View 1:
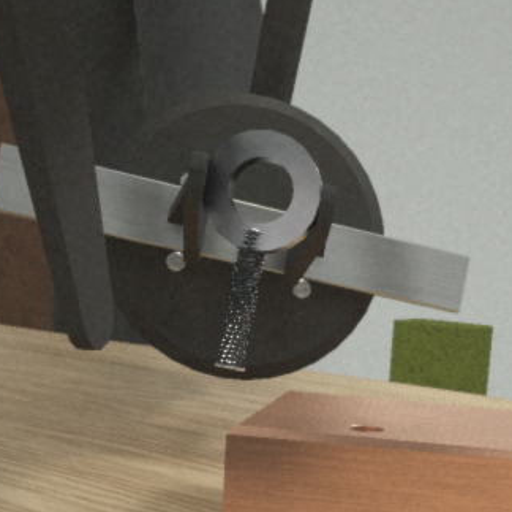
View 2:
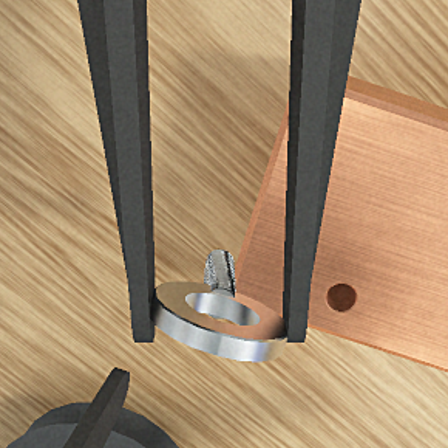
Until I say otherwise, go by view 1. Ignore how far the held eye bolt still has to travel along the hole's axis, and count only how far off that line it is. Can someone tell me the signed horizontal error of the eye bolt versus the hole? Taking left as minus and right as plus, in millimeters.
-26.7 mm
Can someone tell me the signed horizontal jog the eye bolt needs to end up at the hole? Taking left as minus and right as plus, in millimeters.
+26.7 mm
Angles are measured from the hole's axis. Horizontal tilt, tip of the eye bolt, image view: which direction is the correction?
Right
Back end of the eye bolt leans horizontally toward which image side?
Right
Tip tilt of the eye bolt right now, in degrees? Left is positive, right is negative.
+7°
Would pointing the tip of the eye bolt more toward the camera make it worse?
Yes
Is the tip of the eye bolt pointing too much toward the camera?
Yes
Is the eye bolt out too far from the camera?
Yes
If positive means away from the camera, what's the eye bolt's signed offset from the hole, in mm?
+7.5 mm
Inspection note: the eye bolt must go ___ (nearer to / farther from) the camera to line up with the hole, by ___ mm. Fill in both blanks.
Nearer to, 7.5 mm
